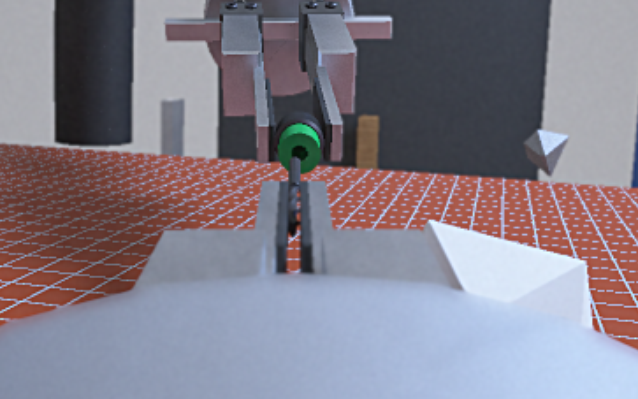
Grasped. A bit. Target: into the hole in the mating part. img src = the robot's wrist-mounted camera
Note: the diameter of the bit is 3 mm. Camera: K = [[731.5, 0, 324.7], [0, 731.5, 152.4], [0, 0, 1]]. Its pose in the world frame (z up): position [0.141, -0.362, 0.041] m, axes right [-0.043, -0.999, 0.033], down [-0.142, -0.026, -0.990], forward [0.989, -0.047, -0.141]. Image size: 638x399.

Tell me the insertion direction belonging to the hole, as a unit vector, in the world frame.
[1.00, 0.00, 0.08]
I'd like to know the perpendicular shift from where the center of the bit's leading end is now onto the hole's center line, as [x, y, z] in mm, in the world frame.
[0.0, -1.2, 0.1]
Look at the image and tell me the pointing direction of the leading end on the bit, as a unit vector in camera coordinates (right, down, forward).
[-0.03, -0.25, 0.97]
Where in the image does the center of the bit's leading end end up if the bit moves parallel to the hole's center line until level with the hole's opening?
(294, 154)
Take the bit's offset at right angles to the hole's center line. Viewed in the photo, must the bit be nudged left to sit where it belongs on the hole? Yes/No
No
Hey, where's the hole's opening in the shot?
(299, 153)
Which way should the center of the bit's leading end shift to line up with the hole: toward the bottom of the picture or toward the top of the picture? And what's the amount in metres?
up, 0.0001 m
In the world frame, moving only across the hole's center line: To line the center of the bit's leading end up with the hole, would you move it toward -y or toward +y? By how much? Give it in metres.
-y, 0.0012 m
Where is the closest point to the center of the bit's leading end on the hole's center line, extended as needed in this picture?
(299, 162)
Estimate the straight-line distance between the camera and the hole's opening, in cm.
20.0 cm
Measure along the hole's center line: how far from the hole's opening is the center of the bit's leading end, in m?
Unclear from nearly end-on: about 0.0000 to 0.0160 m. A side view would help.
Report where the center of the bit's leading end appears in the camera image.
(294, 162)
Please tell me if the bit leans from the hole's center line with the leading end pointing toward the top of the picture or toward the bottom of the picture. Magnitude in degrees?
up, 2°
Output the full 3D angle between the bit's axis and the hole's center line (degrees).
2°
